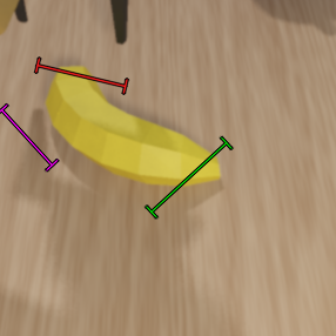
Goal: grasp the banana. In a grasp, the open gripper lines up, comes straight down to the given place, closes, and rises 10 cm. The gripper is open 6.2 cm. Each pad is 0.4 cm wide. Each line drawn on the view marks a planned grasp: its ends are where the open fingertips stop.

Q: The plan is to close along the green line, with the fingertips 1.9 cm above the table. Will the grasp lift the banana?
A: No.
